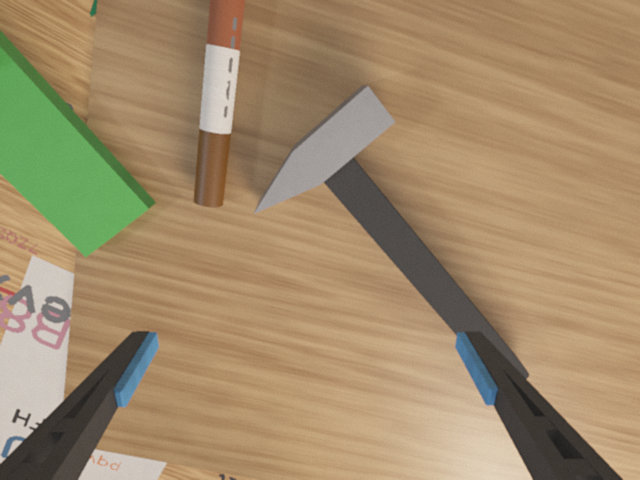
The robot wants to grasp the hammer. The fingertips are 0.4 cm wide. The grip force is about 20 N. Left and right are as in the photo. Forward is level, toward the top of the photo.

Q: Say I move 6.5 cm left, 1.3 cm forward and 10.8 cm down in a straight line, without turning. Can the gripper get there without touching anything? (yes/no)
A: yes
